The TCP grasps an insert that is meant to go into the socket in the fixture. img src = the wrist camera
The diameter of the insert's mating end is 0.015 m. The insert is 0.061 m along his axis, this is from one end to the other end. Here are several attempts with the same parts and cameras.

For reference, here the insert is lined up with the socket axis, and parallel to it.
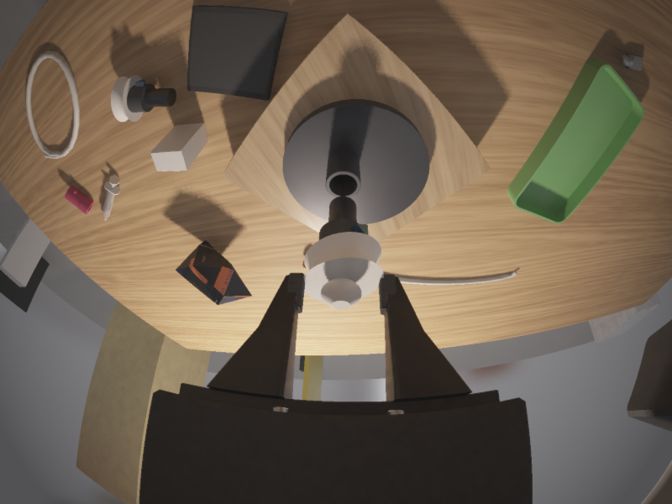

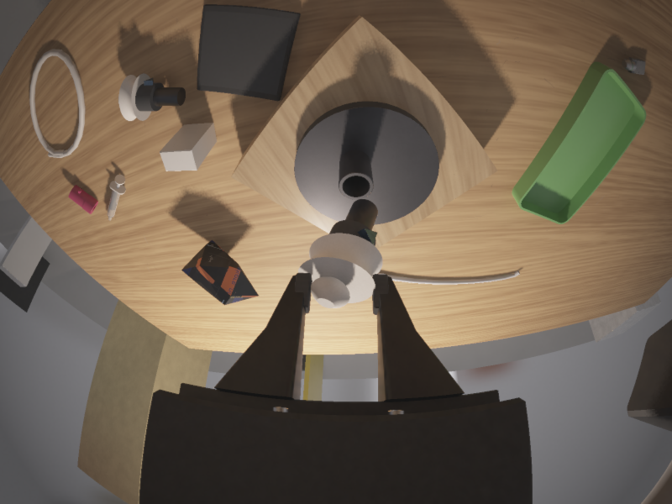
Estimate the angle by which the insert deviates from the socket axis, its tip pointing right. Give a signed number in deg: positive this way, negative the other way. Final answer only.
+18

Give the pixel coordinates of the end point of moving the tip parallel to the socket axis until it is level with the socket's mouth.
[363, 184]

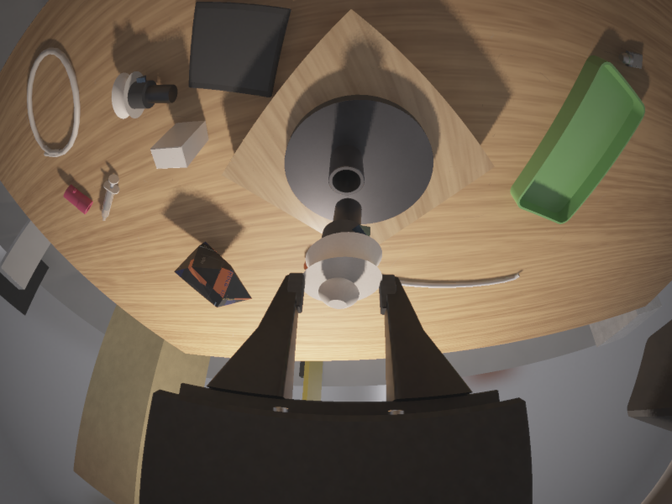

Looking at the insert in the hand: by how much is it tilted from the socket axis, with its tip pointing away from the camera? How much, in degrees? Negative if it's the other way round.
0

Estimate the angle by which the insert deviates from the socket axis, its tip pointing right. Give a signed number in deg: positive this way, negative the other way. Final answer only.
+4

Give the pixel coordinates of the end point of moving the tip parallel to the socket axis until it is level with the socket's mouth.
[348, 189]

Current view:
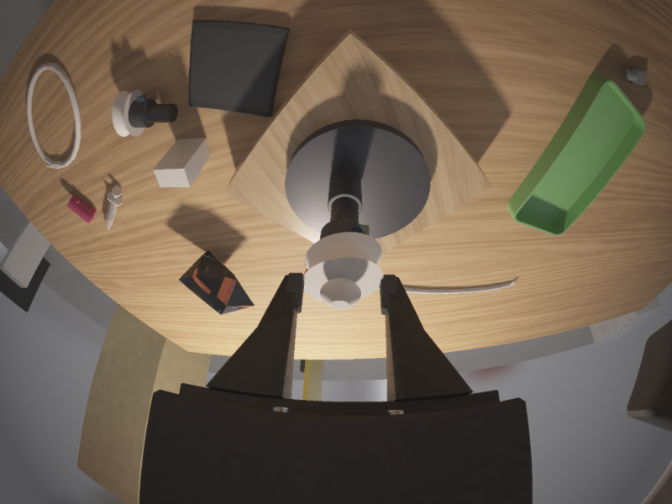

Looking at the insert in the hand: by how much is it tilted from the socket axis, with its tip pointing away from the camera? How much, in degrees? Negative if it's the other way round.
0

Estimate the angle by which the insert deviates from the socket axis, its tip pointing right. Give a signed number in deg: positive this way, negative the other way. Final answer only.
+1

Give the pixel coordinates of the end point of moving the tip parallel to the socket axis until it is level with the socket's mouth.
[345, 193]

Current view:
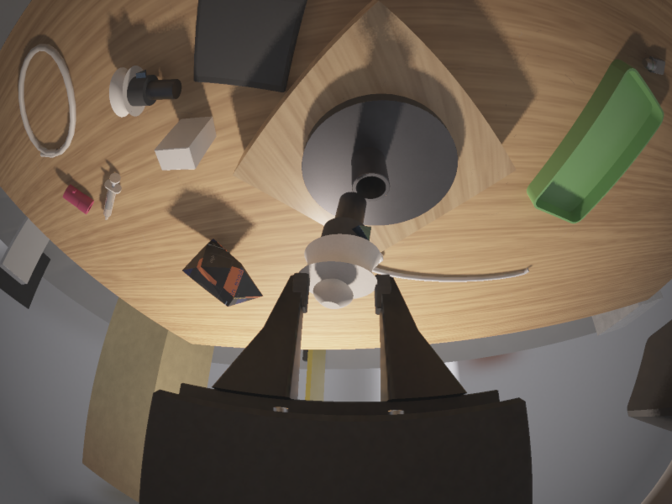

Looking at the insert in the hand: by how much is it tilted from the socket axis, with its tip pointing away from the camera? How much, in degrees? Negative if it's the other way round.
-2

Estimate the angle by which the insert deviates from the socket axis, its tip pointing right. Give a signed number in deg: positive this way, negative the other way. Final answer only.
+10

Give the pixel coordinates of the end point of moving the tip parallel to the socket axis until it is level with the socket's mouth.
[352, 190]

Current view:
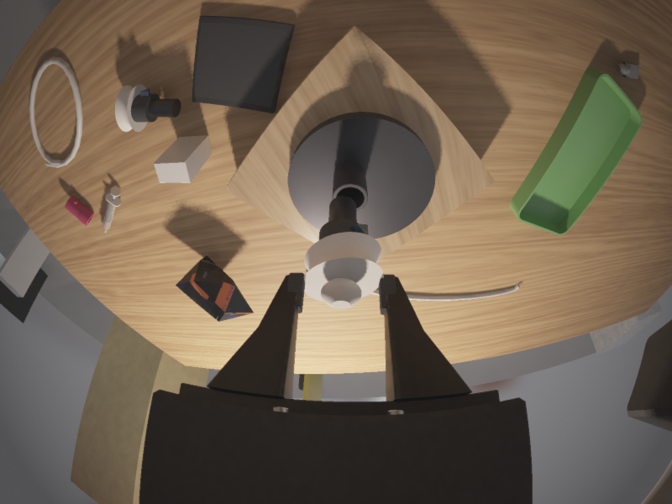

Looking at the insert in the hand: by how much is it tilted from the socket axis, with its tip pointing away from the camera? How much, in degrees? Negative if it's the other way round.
-4

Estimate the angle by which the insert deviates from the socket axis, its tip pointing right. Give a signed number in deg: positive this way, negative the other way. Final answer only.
0

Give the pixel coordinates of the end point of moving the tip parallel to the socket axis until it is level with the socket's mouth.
[343, 193]

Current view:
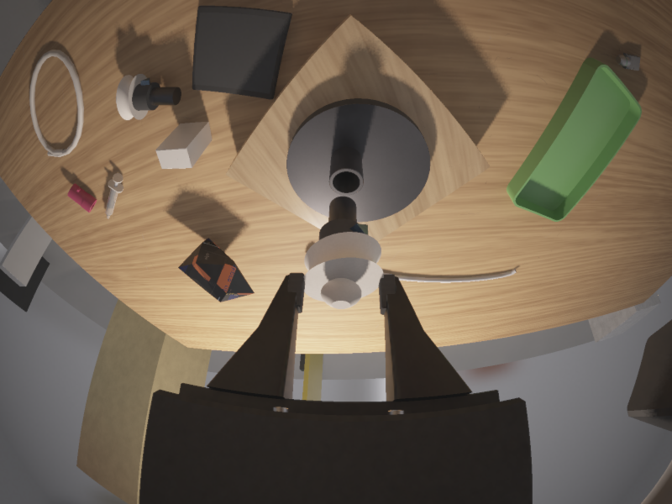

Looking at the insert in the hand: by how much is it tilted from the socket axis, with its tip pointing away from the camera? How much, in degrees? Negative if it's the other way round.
0

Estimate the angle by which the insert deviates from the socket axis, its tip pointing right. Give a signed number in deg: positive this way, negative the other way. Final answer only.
0

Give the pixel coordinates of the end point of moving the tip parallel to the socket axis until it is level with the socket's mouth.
[343, 181]
